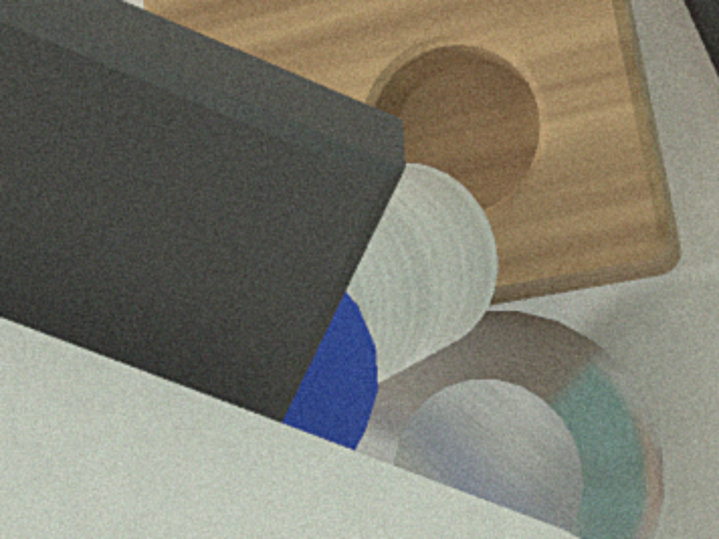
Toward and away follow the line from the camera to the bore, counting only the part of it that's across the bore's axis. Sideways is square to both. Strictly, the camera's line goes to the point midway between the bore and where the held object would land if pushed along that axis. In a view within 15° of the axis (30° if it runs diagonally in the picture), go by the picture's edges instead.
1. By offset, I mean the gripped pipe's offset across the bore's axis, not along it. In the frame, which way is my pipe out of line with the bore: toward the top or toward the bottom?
bottom
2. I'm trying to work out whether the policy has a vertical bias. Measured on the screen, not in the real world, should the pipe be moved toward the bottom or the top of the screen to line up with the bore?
Top
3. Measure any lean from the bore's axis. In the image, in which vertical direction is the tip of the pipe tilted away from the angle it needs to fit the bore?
Up
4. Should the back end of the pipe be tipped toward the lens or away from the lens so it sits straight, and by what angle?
Toward the lens, 4°
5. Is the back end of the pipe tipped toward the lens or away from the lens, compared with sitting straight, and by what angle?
Away from the lens, 4°
